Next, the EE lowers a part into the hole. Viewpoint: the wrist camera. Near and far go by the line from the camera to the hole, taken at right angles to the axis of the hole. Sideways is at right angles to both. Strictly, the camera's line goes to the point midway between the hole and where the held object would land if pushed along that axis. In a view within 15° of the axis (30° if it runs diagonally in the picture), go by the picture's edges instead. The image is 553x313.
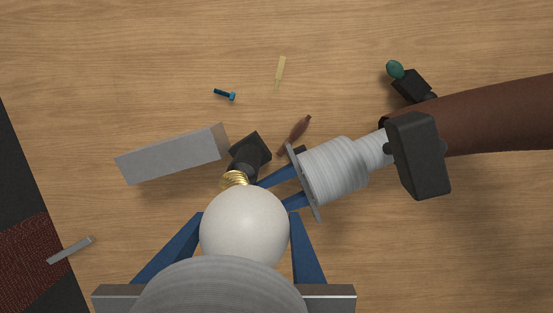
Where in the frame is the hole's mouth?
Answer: (241, 175)

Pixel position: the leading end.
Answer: (233, 182)

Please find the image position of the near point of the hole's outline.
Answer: (247, 163)

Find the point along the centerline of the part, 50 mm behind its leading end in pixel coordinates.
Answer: (243, 219)

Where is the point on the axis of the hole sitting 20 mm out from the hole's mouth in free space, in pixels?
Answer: (238, 184)

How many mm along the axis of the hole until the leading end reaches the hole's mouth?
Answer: 15 mm

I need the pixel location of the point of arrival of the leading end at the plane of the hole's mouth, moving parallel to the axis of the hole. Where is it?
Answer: (236, 175)

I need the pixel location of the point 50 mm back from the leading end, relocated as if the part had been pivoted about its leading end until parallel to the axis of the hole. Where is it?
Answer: (219, 213)

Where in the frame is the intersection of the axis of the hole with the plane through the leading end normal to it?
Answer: (239, 181)

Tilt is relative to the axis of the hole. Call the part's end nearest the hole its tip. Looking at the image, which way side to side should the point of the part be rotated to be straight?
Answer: Right

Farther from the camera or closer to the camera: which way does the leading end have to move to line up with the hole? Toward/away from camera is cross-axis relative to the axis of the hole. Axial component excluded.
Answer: Closer

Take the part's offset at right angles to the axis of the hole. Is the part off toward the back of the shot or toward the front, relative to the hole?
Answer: Toward the back
